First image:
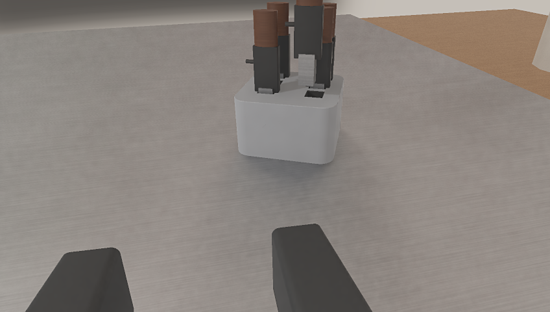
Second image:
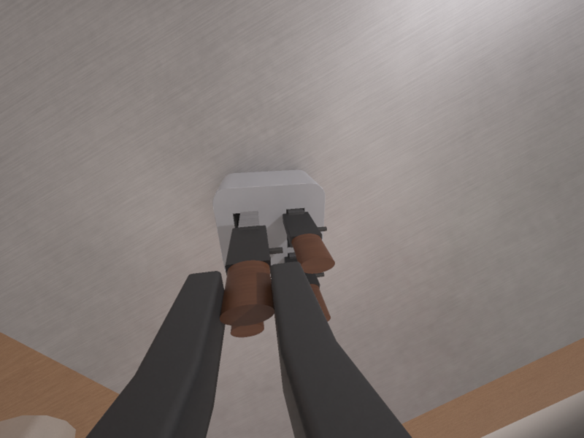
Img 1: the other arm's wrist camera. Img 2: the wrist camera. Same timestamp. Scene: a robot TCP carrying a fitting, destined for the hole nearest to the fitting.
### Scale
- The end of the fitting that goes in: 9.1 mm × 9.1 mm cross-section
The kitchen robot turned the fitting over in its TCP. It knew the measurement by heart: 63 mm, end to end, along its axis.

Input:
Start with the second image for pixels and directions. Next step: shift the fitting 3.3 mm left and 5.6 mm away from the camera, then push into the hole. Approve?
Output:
Yes. It's already straight, so go ahead.
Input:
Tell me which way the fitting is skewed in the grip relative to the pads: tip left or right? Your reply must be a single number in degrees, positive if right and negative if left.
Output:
0.0
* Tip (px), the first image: (306, 83)
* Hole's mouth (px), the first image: (314, 94)
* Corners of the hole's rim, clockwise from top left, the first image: (307, 90), (324, 91), (321, 97), (304, 96)
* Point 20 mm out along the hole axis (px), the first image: (315, 61)
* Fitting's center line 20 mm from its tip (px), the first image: (307, 49)
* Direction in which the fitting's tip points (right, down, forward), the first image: [0.02, 0.86, 0.51]
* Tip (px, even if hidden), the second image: (250, 219)
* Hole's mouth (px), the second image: (243, 221)
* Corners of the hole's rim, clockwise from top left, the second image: (233, 214), (252, 212), (253, 228), (235, 230)
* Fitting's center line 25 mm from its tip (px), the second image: (249, 242)
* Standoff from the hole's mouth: 8.3 mm
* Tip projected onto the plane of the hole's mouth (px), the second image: (250, 213)
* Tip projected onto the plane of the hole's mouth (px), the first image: (306, 96)
